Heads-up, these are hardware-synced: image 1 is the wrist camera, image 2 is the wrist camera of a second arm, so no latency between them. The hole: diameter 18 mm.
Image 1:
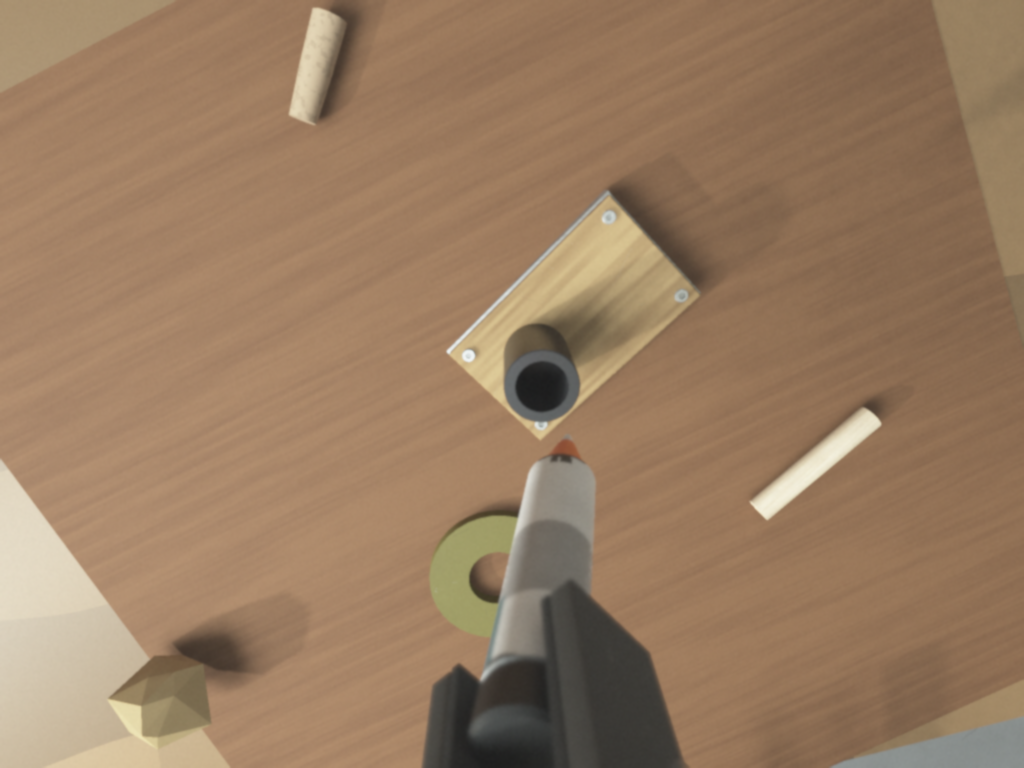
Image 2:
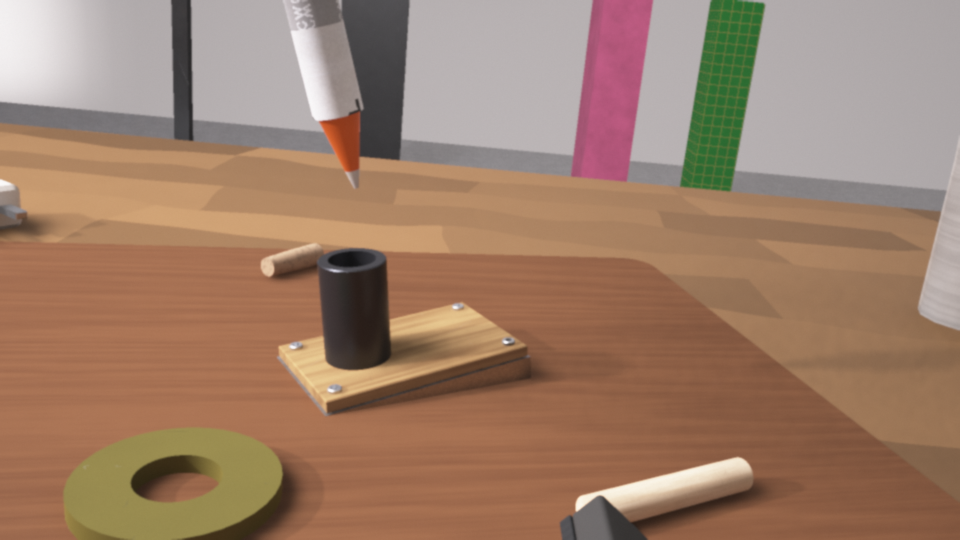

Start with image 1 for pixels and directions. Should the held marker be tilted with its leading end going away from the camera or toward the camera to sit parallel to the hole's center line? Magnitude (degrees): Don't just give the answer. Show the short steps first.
Leading end at [567, 436]
50 mm back along its center line: [554, 537]
If it were straight, that would be at [590, 525]
The difference has a component of 6.7 px away from the camera
At about 4.0 px/mm, that's 6.7 / 4.0 = 1.7 mm
Its back end leans asin(1.7 / 50) = 2° that way, so its leading end points toward the camera
So: 2° away
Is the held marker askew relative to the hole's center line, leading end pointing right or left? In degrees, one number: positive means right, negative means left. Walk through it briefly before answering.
Leading end at [567, 436]
50 mm back along its center line: [554, 537]
If it were straight, that would be at [590, 525]
The difference has a component of 37.9 px left
At about 4.56 px/mm, that's 37.9 / 4.56 = 8.3 mm
Its back end leans asin(8.3 / 50) = 10° that way, so its leading end points right
So: 10
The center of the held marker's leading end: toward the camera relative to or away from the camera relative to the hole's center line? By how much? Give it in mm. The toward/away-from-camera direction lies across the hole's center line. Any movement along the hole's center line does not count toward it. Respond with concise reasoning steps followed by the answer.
Image 1: leading end at [567, 436], hole at [542, 387]
Image 2: leading end at [356, 187], hole at [352, 258]
Let g be the gap along the axis, d the offset away from image 1's camera, and s the offset to the right in image 1
s ≈ 4.5 mm
In image 1 it looks 15.6 mm out along the axis: 0.32 g + 0.95 d - 0.03 s = 15.6
In image 2 it looks 24.9 mm out along the axis: 0.94 g - 0.33 d - 0.06 s = 24.9
Solving: g = 29.1 mm, d = 6.7 mm
So: 6.7 mm away
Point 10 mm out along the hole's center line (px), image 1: [543, 396]
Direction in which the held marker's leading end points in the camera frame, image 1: [0.16, -0.37, 0.91]
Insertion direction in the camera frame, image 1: [0.00, -0.31, 0.95]
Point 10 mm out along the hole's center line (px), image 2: [350, 233]
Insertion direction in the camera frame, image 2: [0.01, 0.93, 0.36]
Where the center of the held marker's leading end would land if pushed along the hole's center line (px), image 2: [361, 265]
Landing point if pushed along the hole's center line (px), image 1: [559, 402]
